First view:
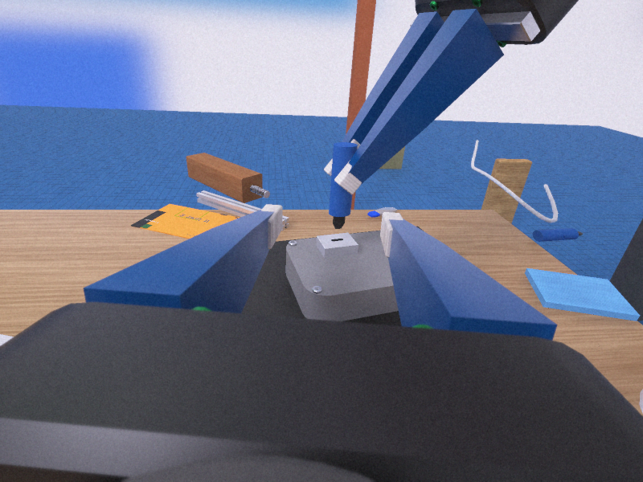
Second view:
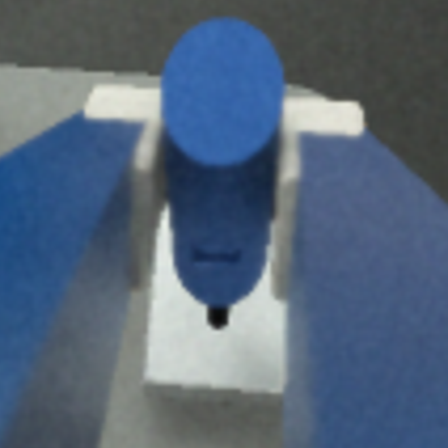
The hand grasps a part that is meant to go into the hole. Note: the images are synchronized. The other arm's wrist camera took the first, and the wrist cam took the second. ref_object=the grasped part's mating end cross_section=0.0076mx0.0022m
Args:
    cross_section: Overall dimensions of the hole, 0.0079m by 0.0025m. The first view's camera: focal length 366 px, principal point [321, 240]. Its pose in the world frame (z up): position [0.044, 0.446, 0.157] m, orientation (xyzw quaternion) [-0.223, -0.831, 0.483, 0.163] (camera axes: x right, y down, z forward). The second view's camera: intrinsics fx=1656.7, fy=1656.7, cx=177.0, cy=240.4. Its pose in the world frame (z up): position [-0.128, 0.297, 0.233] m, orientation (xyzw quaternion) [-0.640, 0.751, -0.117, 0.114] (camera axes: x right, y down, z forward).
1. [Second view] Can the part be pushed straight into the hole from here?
Yes. It's lined up and straight, so slide it straight in.
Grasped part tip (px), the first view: [338, 228]
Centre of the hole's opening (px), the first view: [337, 239]
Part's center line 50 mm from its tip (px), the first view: [345, 145]
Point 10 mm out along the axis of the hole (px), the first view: [338, 225]
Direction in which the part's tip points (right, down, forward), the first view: [-0.06, 0.87, 0.48]
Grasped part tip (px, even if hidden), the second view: [220, 276]
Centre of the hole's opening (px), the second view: [219, 296]
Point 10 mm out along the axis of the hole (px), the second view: [220, 270]
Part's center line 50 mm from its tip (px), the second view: [222, 92]
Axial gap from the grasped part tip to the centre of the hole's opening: 7.9 mm
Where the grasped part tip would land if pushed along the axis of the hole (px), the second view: [219, 296]
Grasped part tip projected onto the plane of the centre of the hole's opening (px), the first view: [337, 239]
